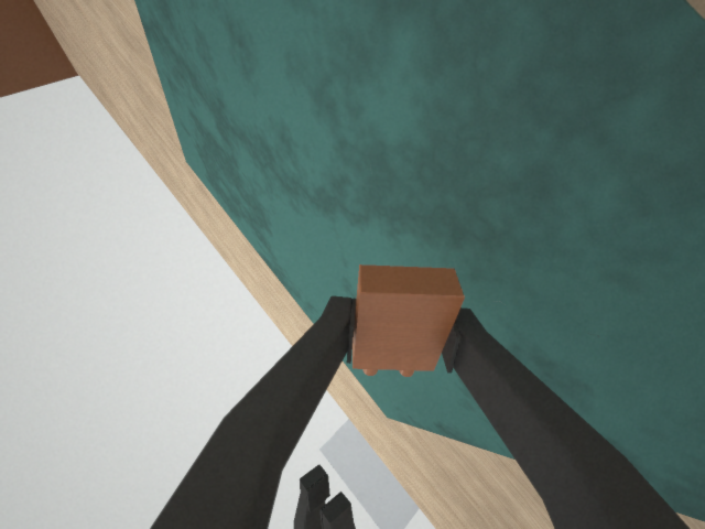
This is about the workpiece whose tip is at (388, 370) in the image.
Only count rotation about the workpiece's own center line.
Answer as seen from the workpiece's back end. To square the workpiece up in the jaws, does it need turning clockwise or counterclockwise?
clockwise
